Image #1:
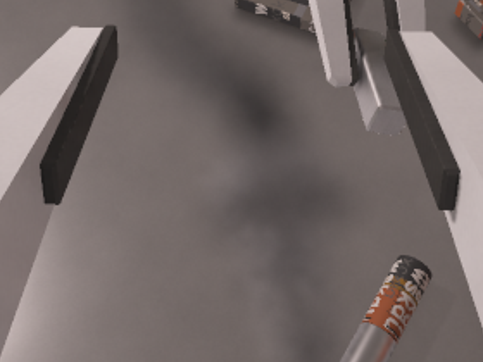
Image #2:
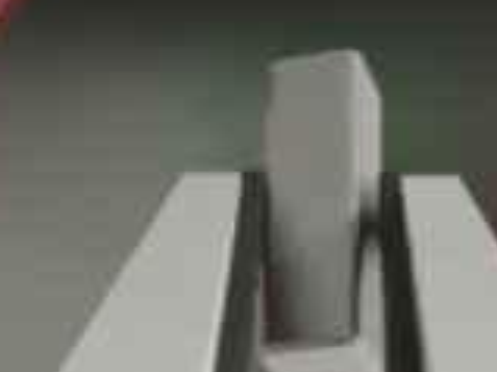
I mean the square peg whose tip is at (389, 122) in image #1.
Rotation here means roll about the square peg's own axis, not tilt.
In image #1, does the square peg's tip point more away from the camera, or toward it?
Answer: Toward
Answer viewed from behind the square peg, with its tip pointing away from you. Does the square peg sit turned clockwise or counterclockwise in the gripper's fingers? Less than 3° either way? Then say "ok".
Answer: Counterclockwise
